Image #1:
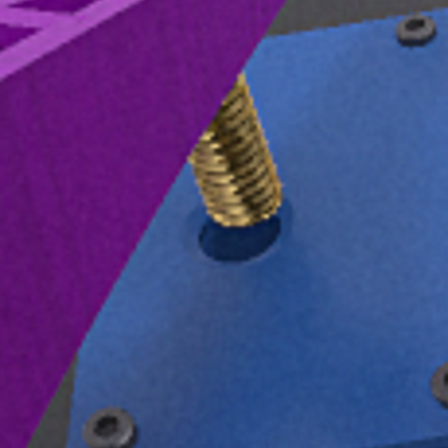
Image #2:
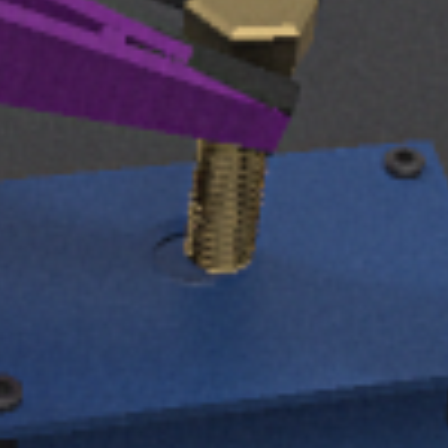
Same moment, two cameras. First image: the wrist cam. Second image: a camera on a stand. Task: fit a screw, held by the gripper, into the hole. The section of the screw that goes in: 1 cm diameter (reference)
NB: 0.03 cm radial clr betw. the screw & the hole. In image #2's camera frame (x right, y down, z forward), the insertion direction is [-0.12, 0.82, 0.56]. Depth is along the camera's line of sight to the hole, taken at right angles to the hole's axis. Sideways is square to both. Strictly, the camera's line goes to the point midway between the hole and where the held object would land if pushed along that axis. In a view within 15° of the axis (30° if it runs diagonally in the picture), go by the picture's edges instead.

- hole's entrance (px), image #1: (237, 225)
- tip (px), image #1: (246, 203)
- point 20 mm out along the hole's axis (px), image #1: (185, 95)
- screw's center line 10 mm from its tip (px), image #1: (223, 138)
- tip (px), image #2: (218, 252)
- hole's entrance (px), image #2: (192, 250)
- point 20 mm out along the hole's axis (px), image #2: (200, 138)
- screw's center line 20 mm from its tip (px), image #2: (233, 139)
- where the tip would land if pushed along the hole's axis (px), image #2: (218, 253)
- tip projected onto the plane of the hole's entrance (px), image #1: (247, 205)

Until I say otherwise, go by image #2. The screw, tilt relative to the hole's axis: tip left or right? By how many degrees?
left, 2 degrees

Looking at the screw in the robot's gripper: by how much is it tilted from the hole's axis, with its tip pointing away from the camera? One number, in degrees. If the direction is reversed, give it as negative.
0
